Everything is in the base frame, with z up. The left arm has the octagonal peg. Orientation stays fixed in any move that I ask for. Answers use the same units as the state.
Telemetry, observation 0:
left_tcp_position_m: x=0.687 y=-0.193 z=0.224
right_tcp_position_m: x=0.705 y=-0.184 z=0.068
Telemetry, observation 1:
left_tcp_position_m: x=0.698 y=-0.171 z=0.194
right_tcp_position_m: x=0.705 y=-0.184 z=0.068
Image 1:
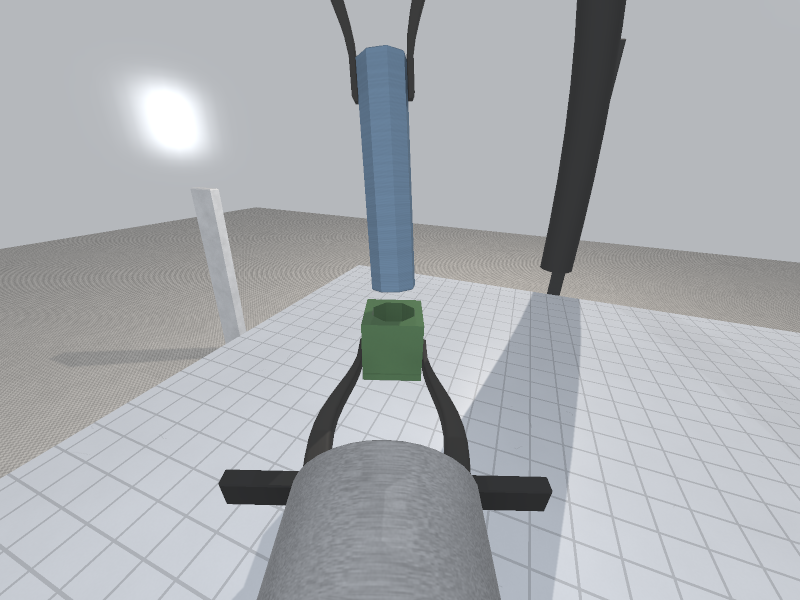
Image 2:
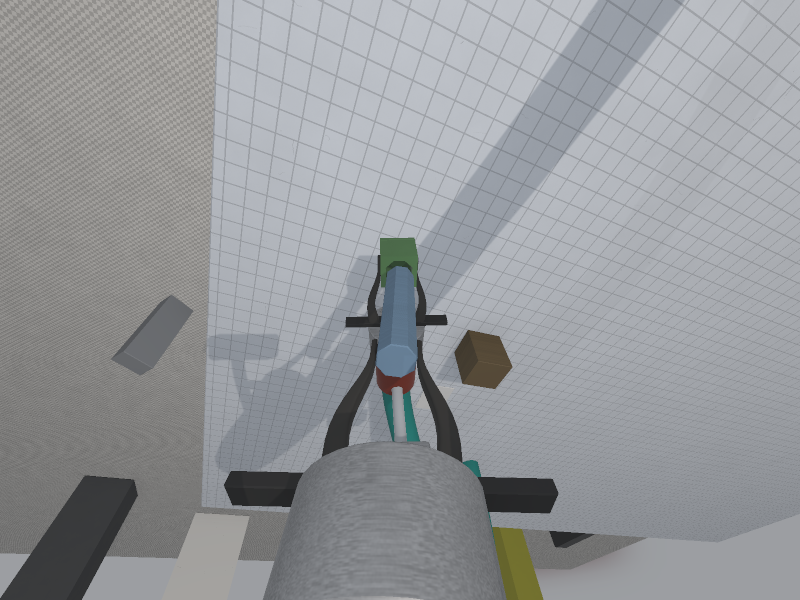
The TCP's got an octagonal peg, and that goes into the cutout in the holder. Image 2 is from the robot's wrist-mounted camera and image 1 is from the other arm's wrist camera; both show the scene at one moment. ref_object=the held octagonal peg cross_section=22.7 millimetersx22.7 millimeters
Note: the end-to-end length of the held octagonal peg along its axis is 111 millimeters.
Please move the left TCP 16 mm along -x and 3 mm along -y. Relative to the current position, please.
x=-0.016 y=-0.003 z=0.000
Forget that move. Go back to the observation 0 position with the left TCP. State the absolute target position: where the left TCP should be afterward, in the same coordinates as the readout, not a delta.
x=0.687 y=-0.193 z=0.224
